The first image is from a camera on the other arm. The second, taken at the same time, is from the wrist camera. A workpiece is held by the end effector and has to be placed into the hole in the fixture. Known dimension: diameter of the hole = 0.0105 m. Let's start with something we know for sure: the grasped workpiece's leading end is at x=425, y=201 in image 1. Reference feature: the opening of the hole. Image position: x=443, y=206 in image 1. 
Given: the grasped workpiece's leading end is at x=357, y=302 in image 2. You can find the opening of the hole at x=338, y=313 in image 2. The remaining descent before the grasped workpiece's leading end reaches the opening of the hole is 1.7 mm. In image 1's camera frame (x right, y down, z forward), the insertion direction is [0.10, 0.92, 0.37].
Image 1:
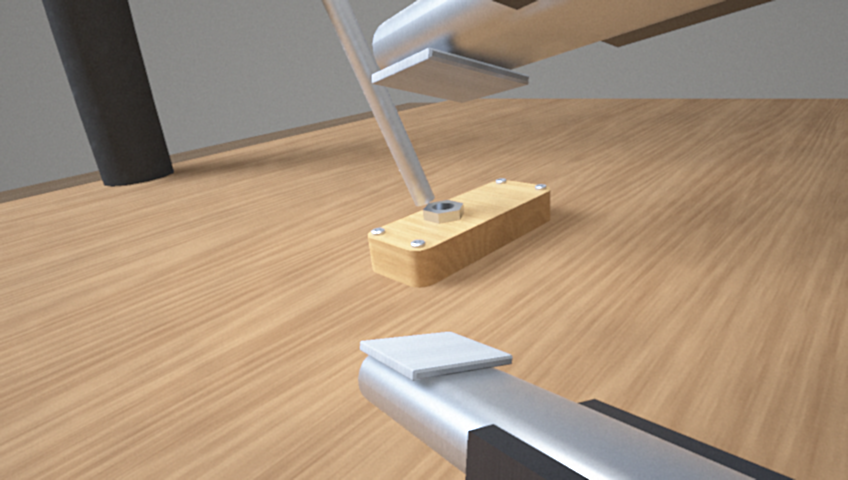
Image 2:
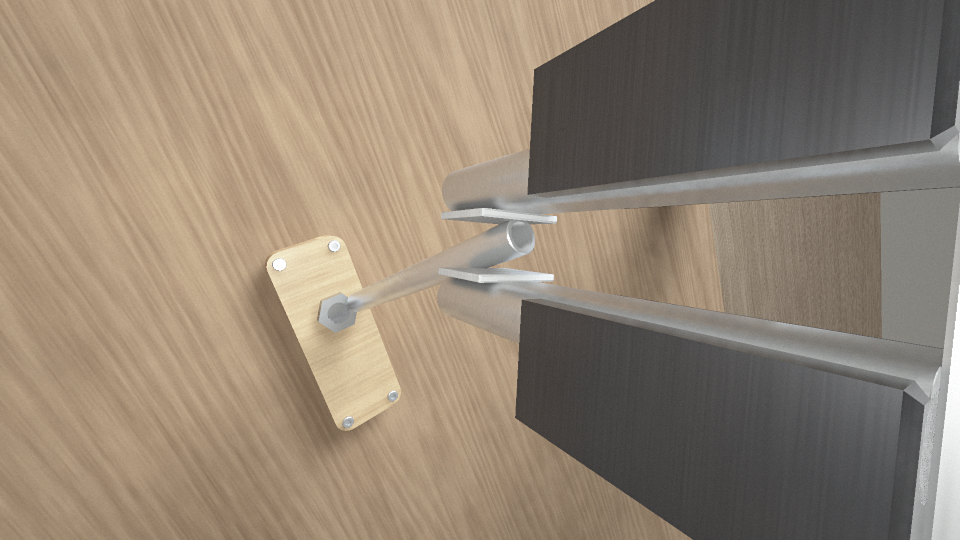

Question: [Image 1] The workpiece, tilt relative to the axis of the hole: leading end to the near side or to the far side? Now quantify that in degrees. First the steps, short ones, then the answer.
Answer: If it were straight, the workpiece would be seen about 73° from end-on
It's seen about 73° from end-on
Its back end leans 73 - 73 = 0°
Final answer: 0 deg

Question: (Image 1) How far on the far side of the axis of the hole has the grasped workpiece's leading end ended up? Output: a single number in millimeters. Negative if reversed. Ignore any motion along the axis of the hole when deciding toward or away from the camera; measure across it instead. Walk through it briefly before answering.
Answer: Image 1: leading end at x=425, y=201, hole at x=443, y=206
Image 2: leading end at x=357, y=302, hole at x=338, y=313
Let g be the gap along the axis, d the offset away from image 1's camera, and s the offset to the right in image 1
s ≈ -8.1 mm
In image 1 it looks 3.3 mm out along the axis: 0.95 g + 0.31 d + 0.01 s = 3.3
In image 2 it looks 2.7 mm out along the axis: 0.28 g + 0.9 d + 0.35 s = 2.7
Solving: g = 1.7 mm, d = 5.6 mm
Final answer: 5.6

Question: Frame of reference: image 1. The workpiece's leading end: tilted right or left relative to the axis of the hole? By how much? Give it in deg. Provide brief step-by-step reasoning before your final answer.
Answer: Leading end at x=425, y=201
50 mm back along its center line: x=379, y=100
If it were straight, that would be at x=414, y=91
The difference has a component of 35.1 px left
At about 2.3 px/mm, that's 35.1 / 2.3 = 15.3 mm
Its back end leans asin(15.3 / 50) = 18° that way, so its leading end points right
Final answer: right, 18 deg
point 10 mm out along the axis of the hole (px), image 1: x=441, y=185
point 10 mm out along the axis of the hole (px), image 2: x=343, y=317
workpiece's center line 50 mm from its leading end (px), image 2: x=402, y=284
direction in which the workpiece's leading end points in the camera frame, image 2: [-0.61, 0.22, 0.76]
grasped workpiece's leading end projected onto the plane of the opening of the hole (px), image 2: x=356, y=301
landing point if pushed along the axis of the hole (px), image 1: x=425, y=204

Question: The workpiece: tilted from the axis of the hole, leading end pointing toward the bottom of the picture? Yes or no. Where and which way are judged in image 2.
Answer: yes

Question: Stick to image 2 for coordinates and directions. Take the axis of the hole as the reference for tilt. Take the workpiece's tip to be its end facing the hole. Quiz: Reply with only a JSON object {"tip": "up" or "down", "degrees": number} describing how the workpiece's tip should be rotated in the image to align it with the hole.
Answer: {"tip": "up", "degrees": 16}
